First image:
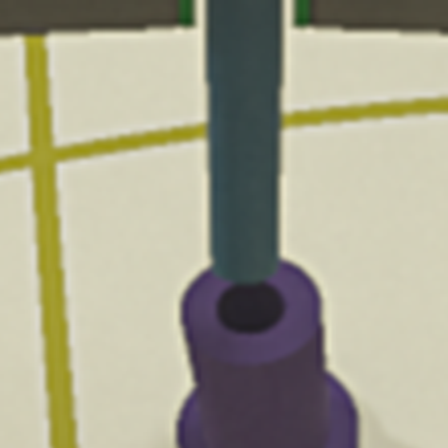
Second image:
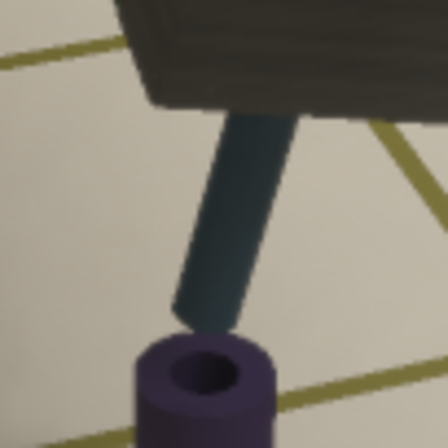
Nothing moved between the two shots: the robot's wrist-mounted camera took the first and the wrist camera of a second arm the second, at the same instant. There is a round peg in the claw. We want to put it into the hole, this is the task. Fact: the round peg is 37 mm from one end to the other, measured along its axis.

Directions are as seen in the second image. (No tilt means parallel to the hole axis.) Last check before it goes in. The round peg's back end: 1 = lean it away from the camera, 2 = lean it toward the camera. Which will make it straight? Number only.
1
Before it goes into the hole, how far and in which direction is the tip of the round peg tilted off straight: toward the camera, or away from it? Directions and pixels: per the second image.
2° away from the camera
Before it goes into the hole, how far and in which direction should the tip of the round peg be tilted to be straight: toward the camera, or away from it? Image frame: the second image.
2° toward the camera
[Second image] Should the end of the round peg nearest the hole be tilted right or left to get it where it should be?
right
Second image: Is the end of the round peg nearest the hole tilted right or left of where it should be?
left
